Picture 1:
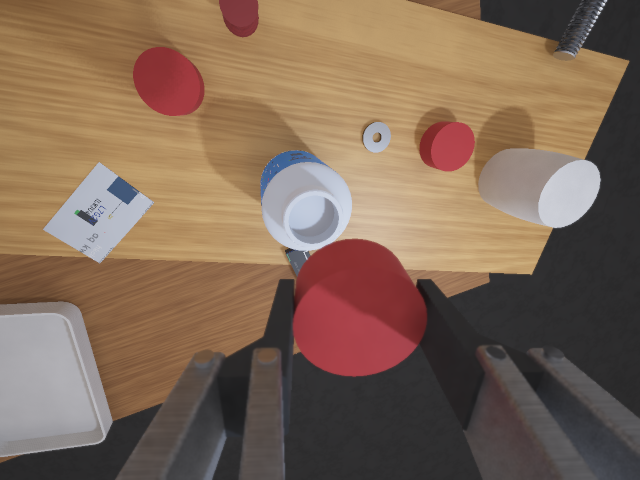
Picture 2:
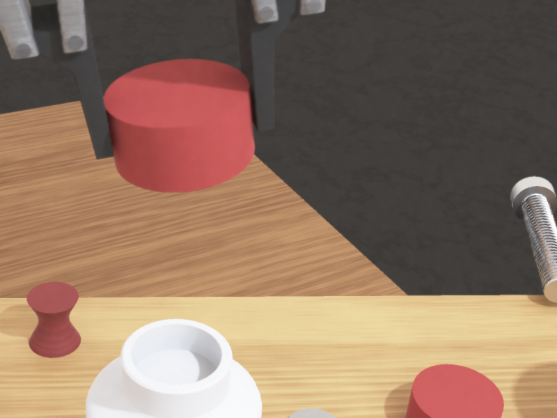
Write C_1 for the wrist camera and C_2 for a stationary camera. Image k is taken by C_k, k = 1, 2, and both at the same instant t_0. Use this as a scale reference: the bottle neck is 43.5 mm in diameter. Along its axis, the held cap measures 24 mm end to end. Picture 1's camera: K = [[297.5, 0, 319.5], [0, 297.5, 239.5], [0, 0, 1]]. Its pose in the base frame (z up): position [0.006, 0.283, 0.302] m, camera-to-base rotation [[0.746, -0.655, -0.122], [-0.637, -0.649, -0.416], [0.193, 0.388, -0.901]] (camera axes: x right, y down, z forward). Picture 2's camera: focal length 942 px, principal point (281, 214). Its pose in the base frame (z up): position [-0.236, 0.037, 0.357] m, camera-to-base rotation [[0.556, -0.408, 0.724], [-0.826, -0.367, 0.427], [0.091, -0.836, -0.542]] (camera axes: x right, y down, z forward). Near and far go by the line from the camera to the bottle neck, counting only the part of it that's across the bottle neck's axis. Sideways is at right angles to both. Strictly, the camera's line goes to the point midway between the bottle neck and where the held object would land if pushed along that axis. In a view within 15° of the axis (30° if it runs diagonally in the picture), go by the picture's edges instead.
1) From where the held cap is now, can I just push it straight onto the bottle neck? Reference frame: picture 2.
Not yet. Tilt the held cap's back end 8.6 degrees right, pivoting on its leading end. Then push it straight on.
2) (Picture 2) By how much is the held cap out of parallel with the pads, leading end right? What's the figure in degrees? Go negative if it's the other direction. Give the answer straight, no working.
0.0
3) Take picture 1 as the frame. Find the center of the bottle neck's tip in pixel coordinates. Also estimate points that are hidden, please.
(314, 220)
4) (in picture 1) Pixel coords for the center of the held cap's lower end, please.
(350, 289)
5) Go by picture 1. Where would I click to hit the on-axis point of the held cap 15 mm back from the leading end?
(356, 310)
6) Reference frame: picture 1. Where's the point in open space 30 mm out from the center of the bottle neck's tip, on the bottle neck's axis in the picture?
(322, 236)
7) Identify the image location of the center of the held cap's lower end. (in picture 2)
(185, 154)
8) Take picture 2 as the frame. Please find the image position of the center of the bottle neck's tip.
(176, 353)
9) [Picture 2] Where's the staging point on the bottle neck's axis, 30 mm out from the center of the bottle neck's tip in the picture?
(179, 292)
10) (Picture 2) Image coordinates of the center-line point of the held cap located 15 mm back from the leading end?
(179, 115)
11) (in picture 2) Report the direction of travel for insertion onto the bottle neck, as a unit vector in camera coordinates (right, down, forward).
[-0.09, 0.84, 0.54]
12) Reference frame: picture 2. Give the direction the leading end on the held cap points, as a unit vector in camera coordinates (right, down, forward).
[0.06, 0.82, 0.57]
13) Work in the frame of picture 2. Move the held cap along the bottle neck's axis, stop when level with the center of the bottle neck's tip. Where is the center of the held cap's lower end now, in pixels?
(176, 353)
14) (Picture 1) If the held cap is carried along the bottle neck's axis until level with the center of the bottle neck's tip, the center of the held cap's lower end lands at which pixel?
(314, 220)
